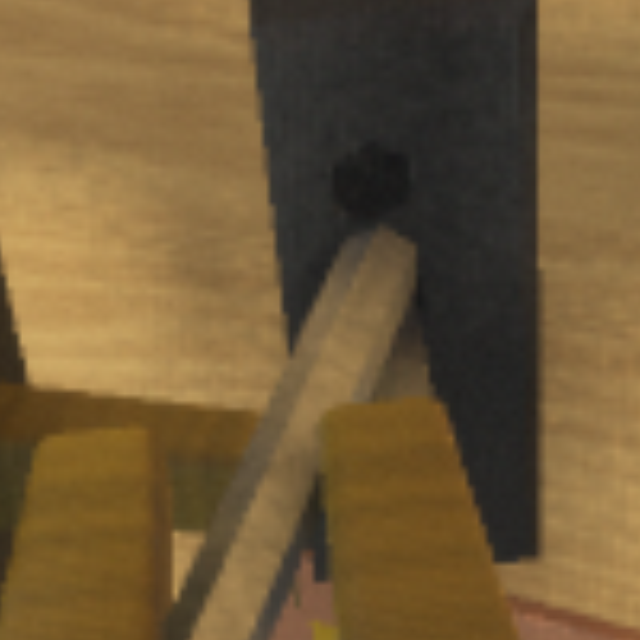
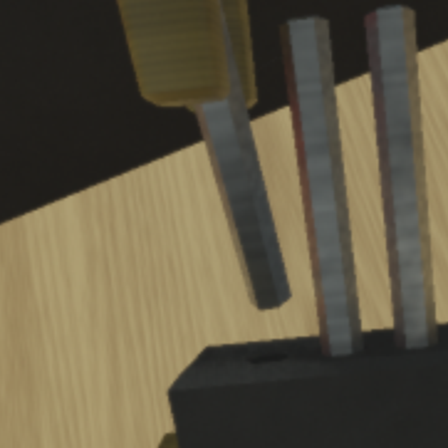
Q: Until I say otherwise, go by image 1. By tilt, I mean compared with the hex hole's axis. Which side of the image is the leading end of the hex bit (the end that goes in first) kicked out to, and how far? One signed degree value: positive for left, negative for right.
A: -17°
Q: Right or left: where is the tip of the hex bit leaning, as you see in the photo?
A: right
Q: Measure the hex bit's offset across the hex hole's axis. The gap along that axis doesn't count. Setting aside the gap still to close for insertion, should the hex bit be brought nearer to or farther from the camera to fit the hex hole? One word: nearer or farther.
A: nearer
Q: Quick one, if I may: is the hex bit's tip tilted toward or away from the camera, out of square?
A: Away
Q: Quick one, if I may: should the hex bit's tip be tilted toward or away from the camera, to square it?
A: Toward
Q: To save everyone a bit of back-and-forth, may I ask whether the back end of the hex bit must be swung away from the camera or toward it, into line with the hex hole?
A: Away
